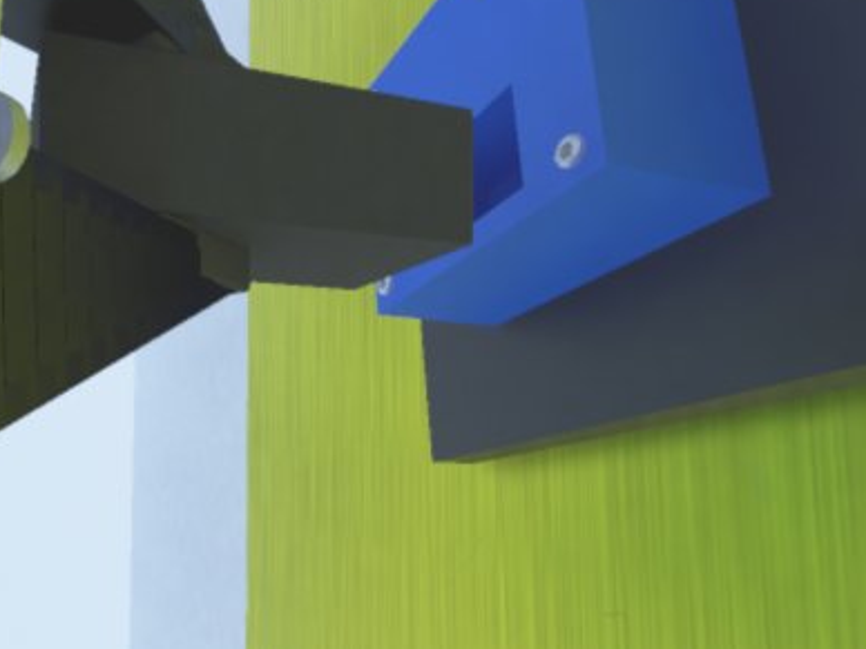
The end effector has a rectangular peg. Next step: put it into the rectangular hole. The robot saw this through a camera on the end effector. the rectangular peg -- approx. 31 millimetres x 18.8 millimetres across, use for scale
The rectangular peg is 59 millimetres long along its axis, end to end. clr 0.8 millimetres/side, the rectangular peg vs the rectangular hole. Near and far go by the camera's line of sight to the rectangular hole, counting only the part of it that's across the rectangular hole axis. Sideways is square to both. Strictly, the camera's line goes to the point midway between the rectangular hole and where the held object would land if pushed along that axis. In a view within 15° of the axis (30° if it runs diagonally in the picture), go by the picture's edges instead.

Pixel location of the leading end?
(410, 212)
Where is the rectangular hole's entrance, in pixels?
(458, 183)
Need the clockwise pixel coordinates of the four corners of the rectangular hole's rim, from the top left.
(408, 180), (511, 83), (523, 186), (414, 265)
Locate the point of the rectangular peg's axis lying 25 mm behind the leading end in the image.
(266, 195)
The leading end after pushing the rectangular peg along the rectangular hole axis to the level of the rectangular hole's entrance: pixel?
(531, 230)
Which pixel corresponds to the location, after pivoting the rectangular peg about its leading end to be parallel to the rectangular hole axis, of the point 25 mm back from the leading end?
(264, 191)
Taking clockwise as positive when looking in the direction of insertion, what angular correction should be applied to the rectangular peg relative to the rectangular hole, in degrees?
-10°
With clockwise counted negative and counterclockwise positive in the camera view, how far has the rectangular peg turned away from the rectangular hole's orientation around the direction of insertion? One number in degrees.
-10°
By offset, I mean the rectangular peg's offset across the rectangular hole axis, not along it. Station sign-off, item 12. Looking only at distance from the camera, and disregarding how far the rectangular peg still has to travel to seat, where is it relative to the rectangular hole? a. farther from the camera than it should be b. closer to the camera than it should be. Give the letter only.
b
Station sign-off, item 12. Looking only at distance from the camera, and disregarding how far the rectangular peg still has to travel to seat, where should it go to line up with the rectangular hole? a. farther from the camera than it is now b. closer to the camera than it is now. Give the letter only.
a
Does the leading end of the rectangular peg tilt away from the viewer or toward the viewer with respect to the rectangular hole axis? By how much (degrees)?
2° away
